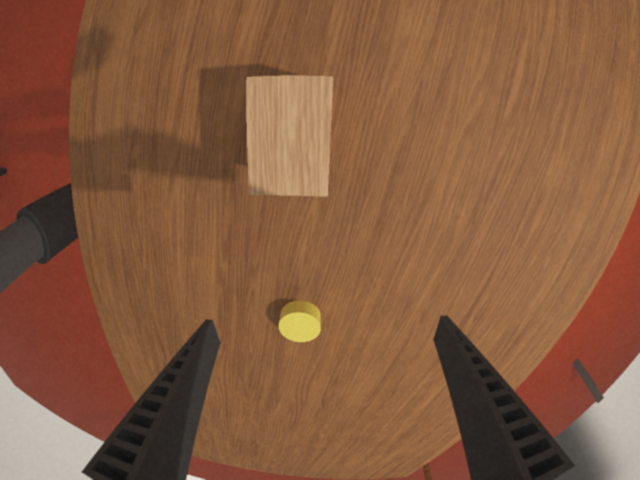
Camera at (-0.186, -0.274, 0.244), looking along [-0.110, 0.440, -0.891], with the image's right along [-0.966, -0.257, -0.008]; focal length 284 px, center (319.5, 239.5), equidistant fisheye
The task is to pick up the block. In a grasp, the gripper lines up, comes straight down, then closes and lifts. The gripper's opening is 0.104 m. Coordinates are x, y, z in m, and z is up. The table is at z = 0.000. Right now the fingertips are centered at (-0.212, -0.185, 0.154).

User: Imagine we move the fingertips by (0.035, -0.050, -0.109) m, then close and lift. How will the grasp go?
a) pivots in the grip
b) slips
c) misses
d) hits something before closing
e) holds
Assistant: e

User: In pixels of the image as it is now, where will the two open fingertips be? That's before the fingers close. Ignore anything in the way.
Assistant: (225, 162) and (368, 156)

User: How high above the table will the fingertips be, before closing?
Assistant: 0.045 m
